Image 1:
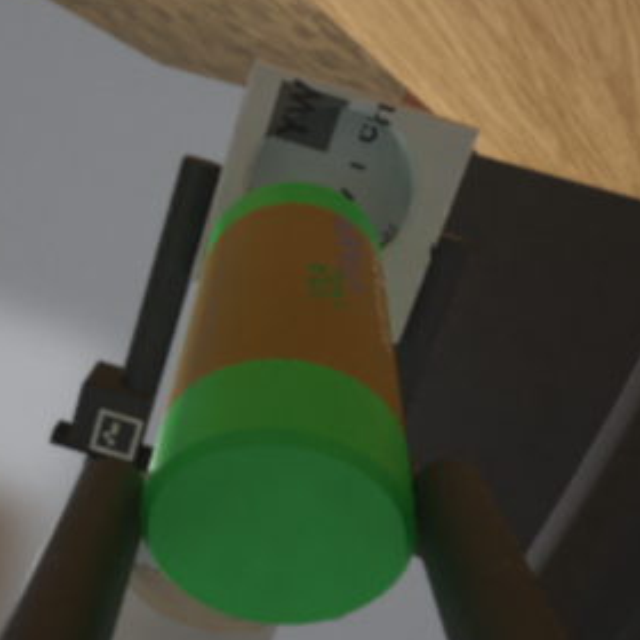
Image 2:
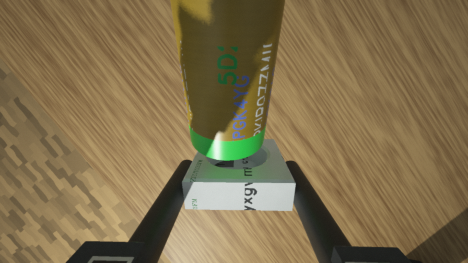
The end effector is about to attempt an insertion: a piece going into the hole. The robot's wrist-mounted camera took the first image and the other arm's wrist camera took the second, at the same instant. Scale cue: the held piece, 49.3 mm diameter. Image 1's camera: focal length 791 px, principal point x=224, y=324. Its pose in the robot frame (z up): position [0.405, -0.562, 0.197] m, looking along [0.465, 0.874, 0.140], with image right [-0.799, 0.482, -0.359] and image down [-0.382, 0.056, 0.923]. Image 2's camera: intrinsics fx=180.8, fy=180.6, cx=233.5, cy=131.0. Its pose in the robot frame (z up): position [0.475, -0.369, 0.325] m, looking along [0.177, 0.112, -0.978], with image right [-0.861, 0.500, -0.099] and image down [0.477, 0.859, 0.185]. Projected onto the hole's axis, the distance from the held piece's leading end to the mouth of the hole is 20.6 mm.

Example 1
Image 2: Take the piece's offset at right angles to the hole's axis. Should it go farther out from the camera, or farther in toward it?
Farther out from the camera, 18.9 mm.
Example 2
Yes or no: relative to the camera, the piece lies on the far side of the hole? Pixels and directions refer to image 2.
No
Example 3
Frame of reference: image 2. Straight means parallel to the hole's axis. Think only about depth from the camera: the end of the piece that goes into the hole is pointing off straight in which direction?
Away from the camera
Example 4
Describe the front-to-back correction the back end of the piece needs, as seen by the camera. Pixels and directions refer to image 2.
Leaning away from the camera
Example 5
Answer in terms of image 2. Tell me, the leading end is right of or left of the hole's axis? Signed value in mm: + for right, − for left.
-6.8
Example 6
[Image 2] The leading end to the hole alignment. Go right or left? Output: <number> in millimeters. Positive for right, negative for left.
6.8
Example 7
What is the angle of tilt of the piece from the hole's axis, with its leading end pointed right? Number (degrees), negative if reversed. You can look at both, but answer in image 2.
-1
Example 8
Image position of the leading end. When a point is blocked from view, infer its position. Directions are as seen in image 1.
x=293, y=258
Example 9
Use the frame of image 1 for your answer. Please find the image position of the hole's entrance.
x=330, y=192
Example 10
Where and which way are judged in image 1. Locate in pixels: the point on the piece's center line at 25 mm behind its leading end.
x=290, y=303
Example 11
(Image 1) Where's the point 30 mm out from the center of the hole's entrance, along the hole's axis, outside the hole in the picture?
x=337, y=206
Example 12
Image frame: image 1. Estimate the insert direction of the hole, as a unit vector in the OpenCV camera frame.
[0.06, -0.29, 0.96]
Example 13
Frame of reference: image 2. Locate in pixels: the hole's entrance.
x=236, y=151
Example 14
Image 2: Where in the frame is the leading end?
x=227, y=137
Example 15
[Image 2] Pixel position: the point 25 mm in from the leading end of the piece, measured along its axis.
x=227, y=104
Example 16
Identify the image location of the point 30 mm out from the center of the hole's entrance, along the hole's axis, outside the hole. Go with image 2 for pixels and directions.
x=236, y=116
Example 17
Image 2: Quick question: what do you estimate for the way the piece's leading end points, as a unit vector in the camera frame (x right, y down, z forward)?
[-0.02, 0.81, 0.58]
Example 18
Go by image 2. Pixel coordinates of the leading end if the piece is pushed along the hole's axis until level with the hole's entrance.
x=228, y=163
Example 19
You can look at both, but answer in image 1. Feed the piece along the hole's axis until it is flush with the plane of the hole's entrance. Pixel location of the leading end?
x=292, y=245
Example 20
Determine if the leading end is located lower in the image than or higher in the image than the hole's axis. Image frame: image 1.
lower
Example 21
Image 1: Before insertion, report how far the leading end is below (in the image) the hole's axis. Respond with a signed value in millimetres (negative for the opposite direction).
16.6
